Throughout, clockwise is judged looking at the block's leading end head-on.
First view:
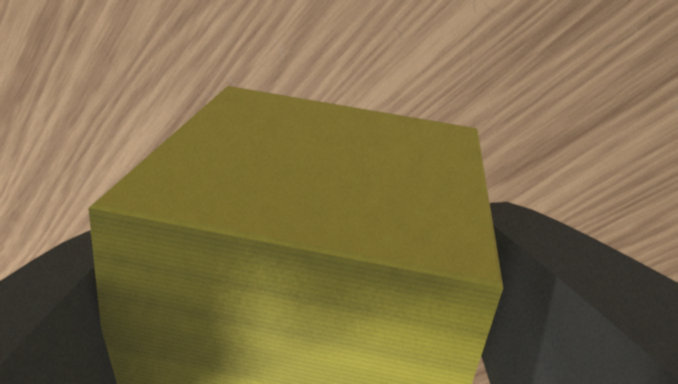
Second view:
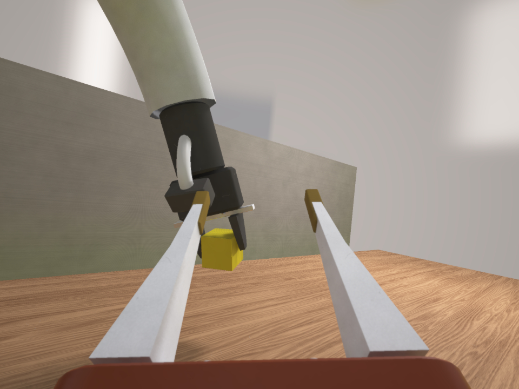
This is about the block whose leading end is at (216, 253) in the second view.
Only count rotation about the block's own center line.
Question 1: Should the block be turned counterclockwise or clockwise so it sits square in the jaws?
counterclockwise
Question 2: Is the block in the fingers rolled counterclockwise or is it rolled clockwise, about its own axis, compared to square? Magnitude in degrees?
clockwise, 14°
